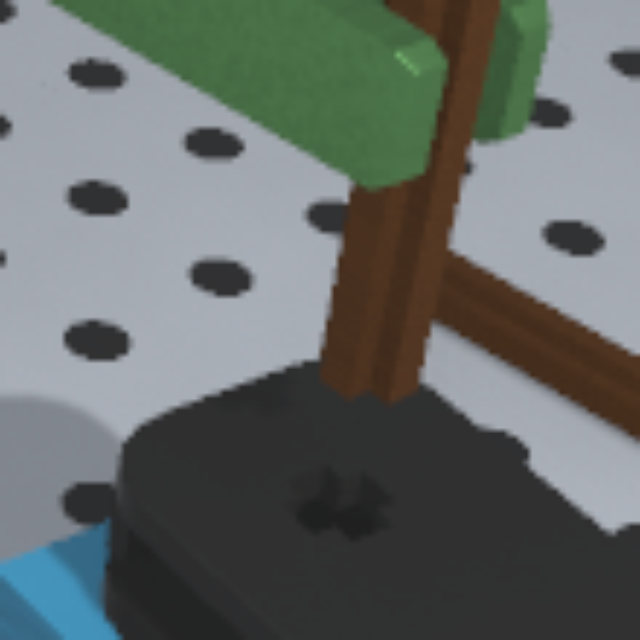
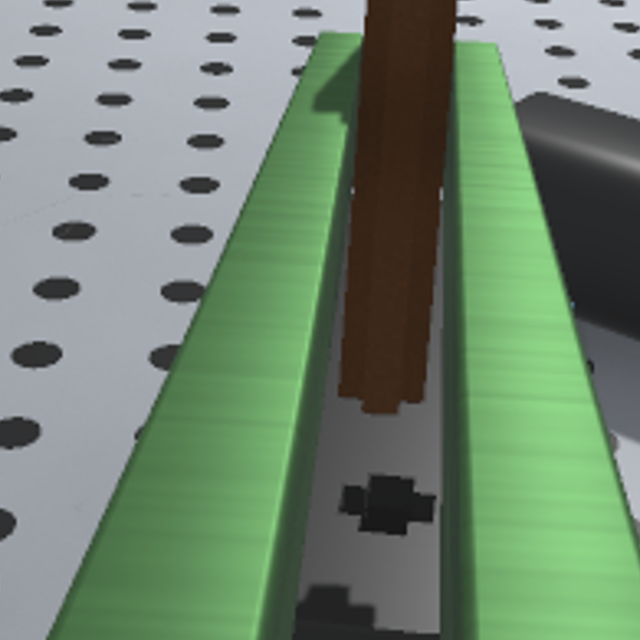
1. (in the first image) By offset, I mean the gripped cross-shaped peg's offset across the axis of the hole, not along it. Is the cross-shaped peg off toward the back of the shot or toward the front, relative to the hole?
Toward the back
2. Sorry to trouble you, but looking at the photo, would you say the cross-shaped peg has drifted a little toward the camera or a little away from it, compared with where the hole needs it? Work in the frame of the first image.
away
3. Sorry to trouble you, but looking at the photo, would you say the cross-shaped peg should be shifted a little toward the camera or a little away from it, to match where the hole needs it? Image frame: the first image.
toward
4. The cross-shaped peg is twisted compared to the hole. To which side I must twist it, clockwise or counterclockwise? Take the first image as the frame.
Clockwise
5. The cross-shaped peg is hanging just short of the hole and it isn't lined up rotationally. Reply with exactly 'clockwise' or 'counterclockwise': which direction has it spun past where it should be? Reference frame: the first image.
counterclockwise
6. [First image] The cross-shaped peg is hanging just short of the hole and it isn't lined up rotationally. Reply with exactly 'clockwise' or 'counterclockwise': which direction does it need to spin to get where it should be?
clockwise
